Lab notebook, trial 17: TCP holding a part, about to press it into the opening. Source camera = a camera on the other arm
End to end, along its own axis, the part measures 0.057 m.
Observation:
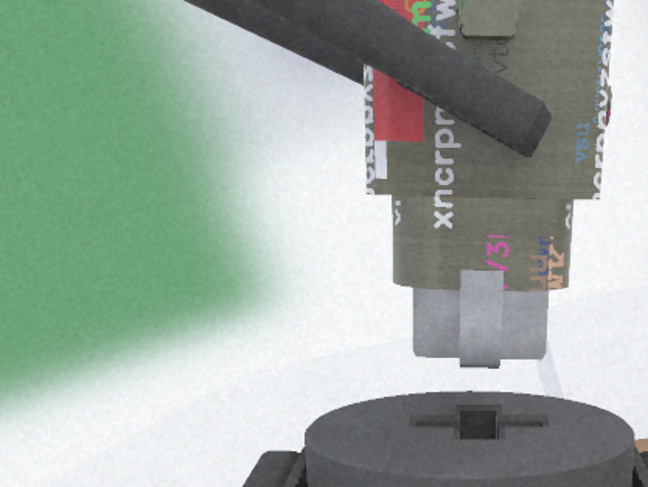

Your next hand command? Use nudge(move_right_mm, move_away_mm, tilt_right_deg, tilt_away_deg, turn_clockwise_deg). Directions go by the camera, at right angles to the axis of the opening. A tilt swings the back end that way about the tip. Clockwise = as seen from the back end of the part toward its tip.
nudge(0.0, 0.1, -1, 2, 0)
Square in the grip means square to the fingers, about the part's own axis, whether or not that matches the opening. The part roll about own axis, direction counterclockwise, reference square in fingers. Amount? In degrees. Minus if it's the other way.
0
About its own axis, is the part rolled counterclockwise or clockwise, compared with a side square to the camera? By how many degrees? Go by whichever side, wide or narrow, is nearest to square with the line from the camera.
Counterclockwise, 1°
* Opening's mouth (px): [478, 420]
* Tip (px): [478, 354]
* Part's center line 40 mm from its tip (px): [485, 86]
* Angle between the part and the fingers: 63°
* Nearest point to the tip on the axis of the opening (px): [478, 354]
